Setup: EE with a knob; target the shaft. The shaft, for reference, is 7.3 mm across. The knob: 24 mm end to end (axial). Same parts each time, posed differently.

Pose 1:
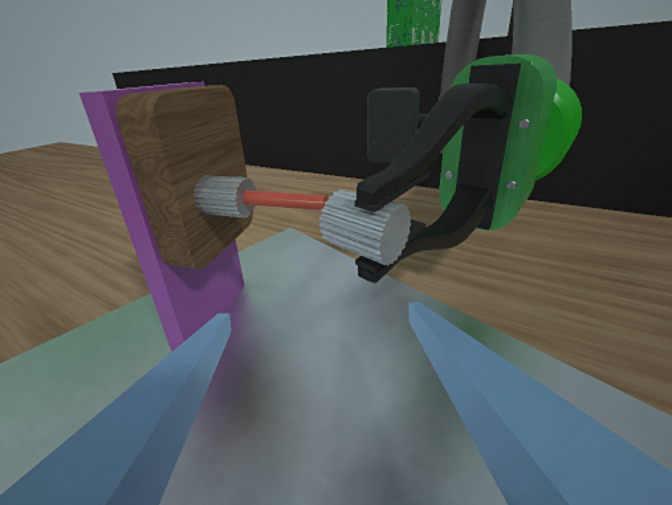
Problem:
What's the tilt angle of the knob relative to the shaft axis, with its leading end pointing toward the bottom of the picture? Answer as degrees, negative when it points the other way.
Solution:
-10
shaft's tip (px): (325,203)

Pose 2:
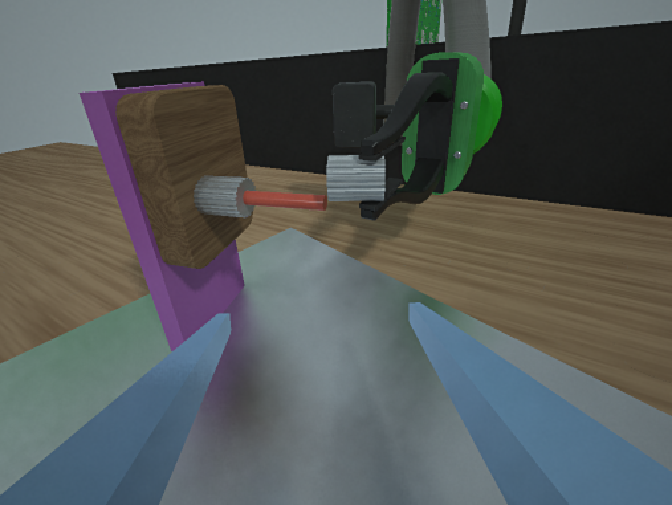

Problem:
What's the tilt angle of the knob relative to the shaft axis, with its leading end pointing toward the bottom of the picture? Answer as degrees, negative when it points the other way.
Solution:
4
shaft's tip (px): (325,203)

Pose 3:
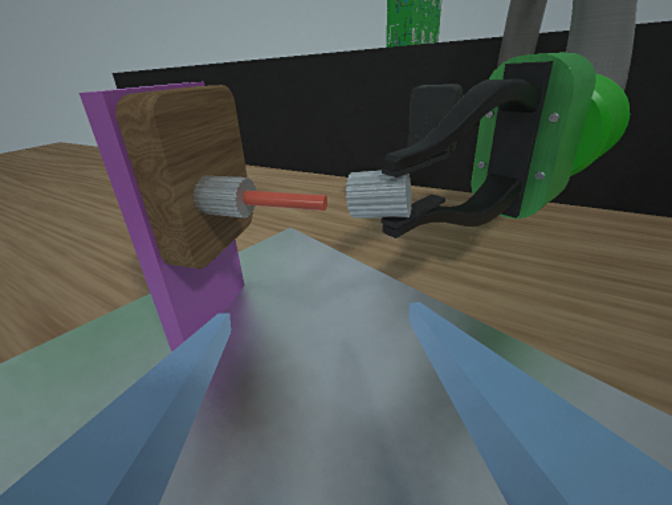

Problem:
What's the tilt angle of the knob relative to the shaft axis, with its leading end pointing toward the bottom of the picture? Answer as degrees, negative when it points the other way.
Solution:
6
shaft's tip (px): (325,203)

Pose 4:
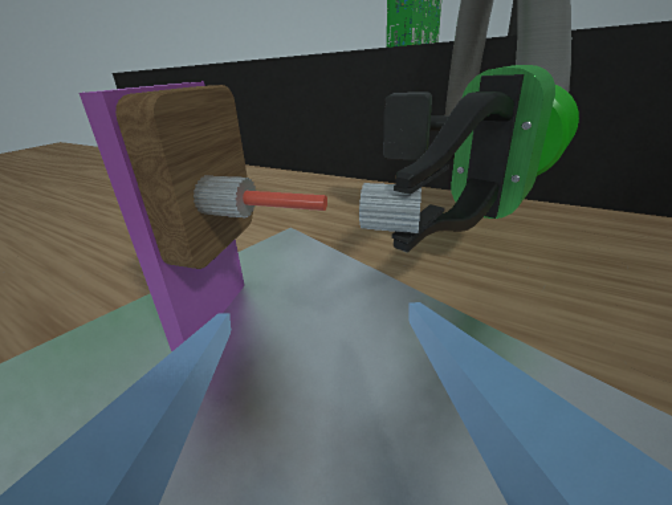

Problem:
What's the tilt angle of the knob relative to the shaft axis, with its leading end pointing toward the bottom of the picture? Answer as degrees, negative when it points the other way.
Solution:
0
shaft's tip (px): (325,203)

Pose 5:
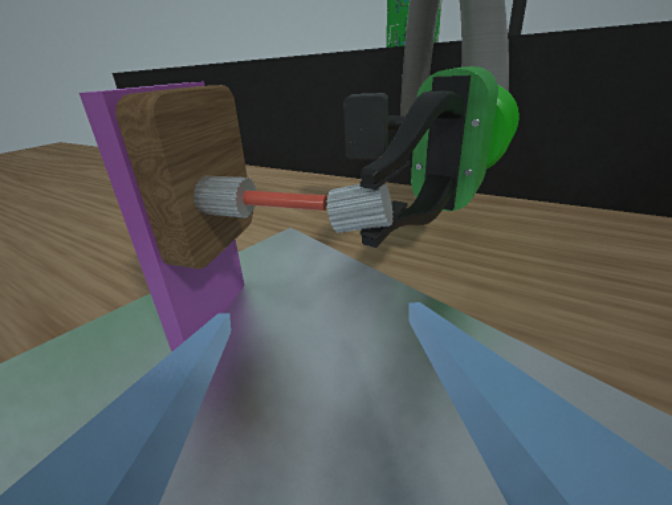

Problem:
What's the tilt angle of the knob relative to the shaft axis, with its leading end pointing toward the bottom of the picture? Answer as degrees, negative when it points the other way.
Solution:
13
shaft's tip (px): (325,203)

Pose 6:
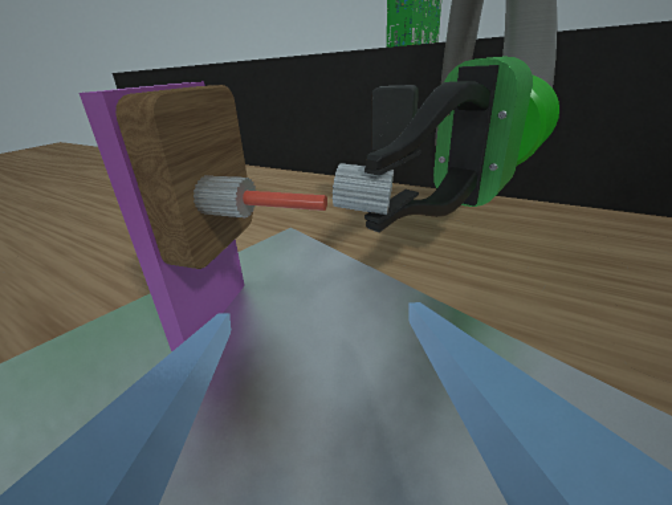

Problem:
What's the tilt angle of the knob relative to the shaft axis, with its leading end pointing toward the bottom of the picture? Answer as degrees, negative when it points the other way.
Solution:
-5
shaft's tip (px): (325,203)

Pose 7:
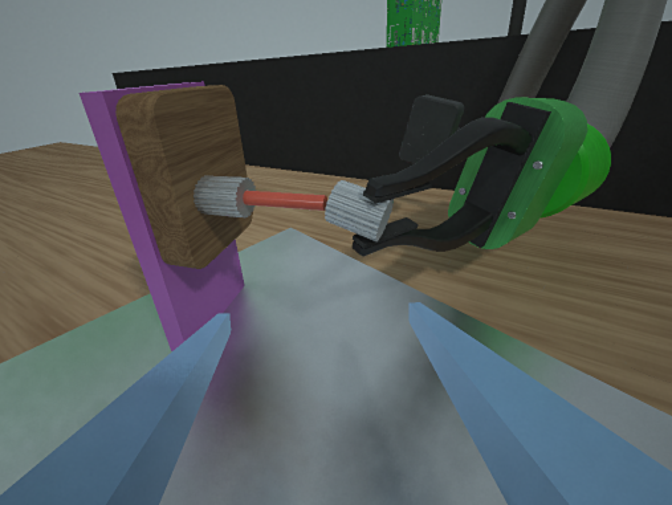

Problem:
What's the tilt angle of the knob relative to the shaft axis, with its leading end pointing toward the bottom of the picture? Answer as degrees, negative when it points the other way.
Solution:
-16
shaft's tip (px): (325,203)

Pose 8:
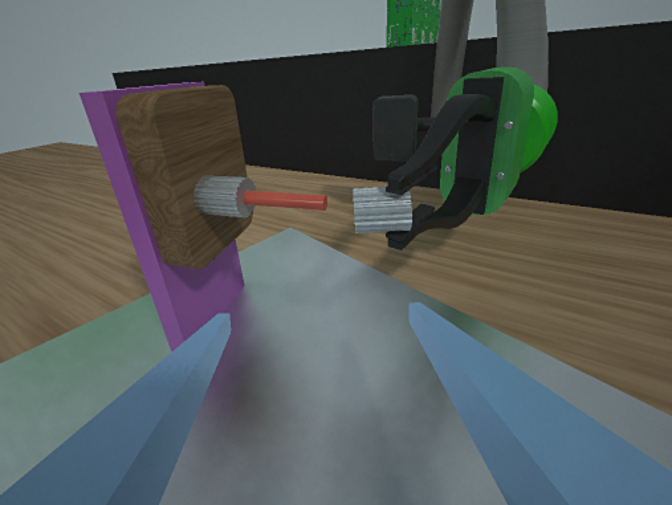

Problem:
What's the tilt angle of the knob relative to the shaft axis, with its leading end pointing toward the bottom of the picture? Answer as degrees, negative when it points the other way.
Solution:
7
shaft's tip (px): (325,203)
